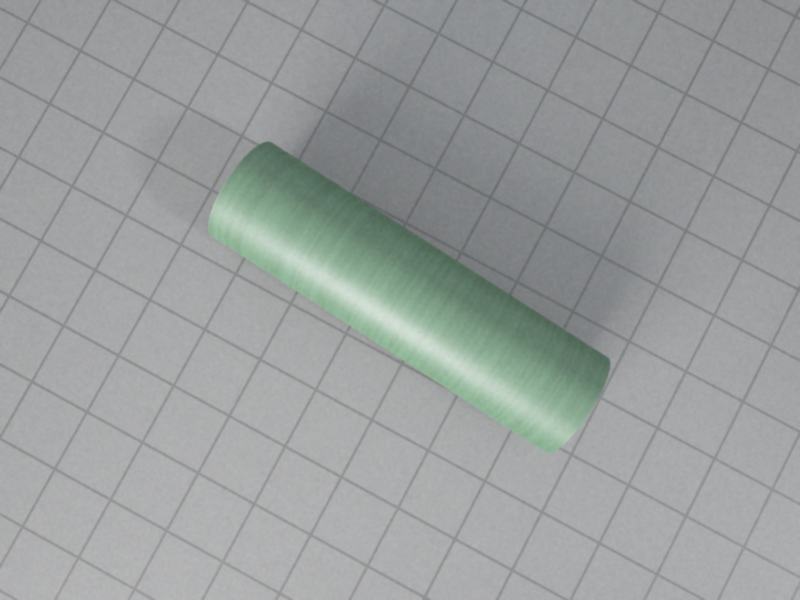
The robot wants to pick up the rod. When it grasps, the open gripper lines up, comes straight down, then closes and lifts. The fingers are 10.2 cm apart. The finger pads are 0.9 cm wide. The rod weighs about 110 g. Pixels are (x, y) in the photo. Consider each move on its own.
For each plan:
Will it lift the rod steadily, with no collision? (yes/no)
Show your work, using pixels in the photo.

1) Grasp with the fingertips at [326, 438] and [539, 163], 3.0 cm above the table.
Way in: clear.
The fingers overlap it by 0.5 cm from their tips.
They meet a corner or a slope.
That's too steep for friction to hold.
Answer: no

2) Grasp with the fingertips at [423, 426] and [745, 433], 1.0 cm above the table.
Way in: clear.
The fingers overlap it by 2.4 cm from their tips.
They only catch its edge, so the first finger pushes it aside.
Answer: no

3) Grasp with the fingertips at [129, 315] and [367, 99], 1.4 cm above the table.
Way in: clear.
The fingers overlap it by 2.1 cm from their tips.
Width at the pads: 3.6 cm
Once gripped, the pads press on it about 10° from head-on.
Weight: about 110 g
Center of mass: [407, 296], 5.8 cm horizontally from the middle of where it's gripped
The pads can hold that.
Answer: yes

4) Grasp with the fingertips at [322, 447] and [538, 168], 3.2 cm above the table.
Way in: clear.
The fingers overlap it by 0.2 cm from their tips.
They meet a corner or a slope.
That's too steep for friction to hold.
Answer: no

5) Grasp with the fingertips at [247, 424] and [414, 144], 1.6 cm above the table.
Way in: clear.
The fingers overlap it by 1.9 cm from their tips.
Width at the pads: 3.4 cm
Once gripped, the pads press on it head-on.
Weight: about 110 g
Center of mass: [407, 296], 2.3 cm horizontally from the middle of where it's gripped
The pads can hold that.
Answer: yes

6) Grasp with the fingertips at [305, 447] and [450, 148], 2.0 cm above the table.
Way in: clear.
The fingers overlap it by 1.5 cm from their tips.
Width at the pads: 3.4 cm
Once gripped, the pads press on it about 10° from head-on.
Weight: about 110 g
Center of mass: [407, 296], 0.8 cm horizontally from the middle of where it's gripped
The pads can hold that.
Answer: yes
